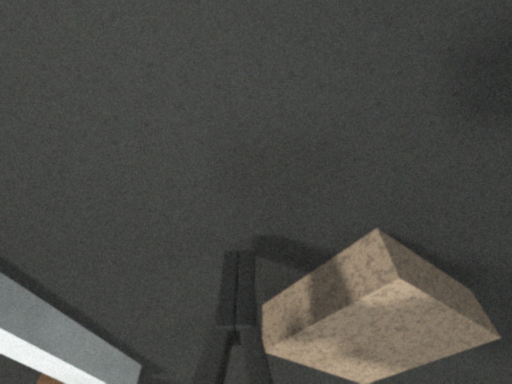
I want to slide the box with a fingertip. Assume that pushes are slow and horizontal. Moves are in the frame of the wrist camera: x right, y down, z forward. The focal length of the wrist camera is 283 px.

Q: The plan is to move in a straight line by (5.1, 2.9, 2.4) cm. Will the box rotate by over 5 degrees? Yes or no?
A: No
